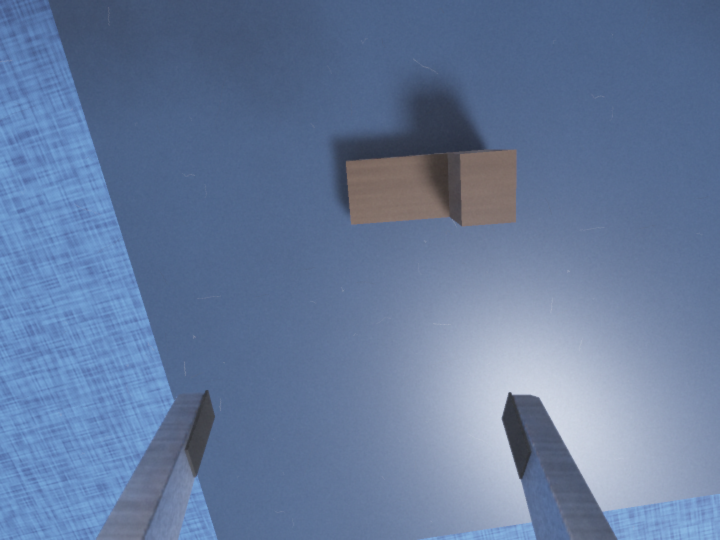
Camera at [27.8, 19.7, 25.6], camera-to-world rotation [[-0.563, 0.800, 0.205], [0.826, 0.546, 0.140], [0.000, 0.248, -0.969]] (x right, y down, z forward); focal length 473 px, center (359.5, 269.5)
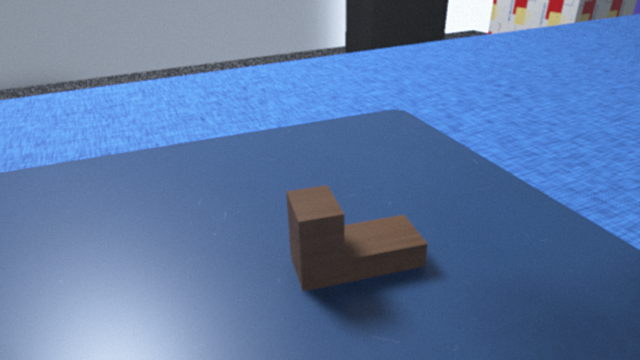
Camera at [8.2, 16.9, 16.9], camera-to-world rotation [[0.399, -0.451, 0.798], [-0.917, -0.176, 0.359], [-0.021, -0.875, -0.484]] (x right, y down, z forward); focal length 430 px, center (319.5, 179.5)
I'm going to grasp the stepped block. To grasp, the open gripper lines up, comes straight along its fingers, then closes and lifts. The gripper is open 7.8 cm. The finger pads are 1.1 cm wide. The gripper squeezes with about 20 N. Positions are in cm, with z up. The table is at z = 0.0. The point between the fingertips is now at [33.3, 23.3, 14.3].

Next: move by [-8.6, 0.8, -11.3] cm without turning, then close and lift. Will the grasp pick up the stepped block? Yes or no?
Yes
